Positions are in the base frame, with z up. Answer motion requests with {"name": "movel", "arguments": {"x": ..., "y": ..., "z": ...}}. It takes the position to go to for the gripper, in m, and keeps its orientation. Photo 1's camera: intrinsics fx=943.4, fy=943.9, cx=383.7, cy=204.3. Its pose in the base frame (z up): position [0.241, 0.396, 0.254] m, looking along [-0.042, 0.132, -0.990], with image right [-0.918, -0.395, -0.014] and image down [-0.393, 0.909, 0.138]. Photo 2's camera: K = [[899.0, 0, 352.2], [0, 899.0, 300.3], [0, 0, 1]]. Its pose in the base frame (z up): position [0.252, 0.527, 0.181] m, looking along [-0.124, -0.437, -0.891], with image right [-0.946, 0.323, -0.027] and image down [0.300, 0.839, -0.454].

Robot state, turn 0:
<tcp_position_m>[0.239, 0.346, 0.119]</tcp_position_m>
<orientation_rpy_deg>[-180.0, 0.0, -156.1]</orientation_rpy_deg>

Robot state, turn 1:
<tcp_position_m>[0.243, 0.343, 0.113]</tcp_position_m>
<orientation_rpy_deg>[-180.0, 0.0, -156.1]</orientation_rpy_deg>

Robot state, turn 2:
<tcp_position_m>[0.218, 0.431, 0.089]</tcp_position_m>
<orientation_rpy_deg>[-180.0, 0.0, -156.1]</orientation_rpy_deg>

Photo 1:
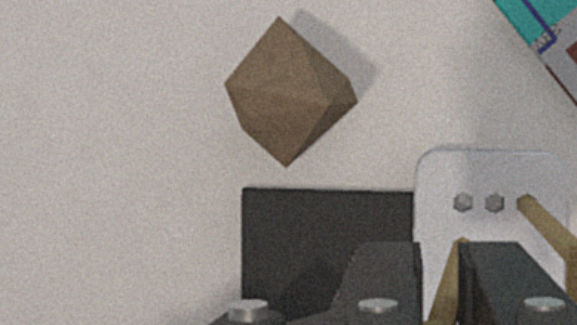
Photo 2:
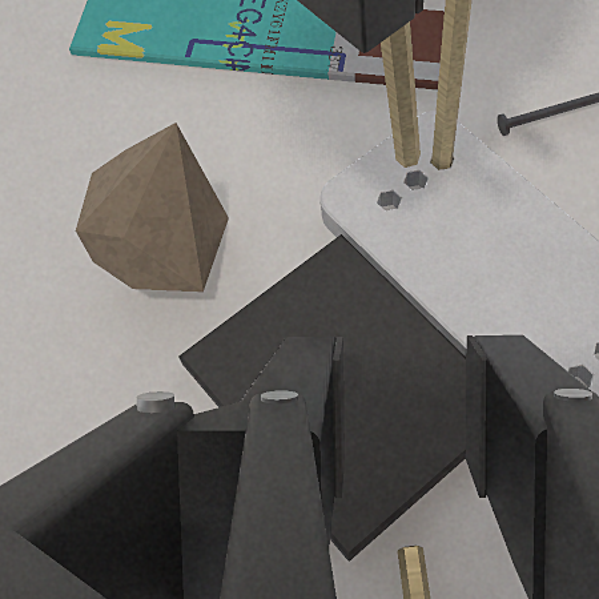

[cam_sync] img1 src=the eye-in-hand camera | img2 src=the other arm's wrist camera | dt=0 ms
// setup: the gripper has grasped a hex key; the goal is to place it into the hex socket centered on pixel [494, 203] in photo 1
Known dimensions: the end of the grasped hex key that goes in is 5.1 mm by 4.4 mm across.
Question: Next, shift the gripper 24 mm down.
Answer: {"name": "movel", "arguments": {"x": 0.218, "y": 0.431, "z": 0.065}}
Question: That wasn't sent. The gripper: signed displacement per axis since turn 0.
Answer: [-0.021, 0.085, -0.030]
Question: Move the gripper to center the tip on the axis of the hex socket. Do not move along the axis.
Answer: {"name": "movel", "arguments": {"x": 0.211, "y": 0.421, "z": 0.089}}
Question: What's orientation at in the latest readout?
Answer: [-180.0, 0.0, -156.1]
